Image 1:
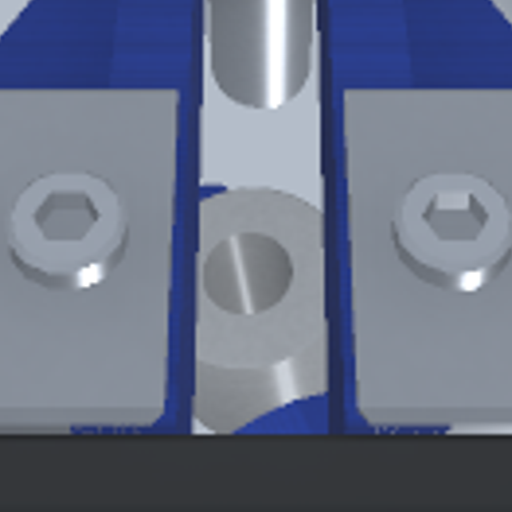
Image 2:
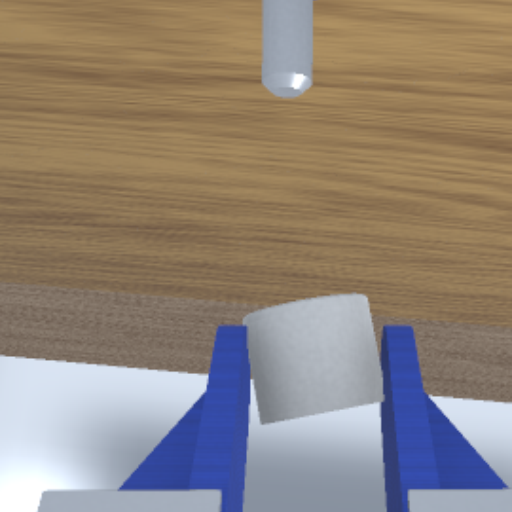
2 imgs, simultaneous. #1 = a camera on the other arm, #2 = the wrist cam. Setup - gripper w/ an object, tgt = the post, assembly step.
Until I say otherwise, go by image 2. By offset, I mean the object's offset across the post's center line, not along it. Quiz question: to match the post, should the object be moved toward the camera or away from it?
Away from it
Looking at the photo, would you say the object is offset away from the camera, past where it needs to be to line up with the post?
No
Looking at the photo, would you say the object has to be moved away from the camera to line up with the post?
Yes
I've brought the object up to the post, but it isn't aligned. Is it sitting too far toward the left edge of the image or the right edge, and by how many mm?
The right edge, 2.5 mm
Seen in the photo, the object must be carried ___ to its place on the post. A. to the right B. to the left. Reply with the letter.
B
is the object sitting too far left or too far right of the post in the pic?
too far right
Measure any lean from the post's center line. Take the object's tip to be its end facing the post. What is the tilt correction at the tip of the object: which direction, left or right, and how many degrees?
Right, 11°
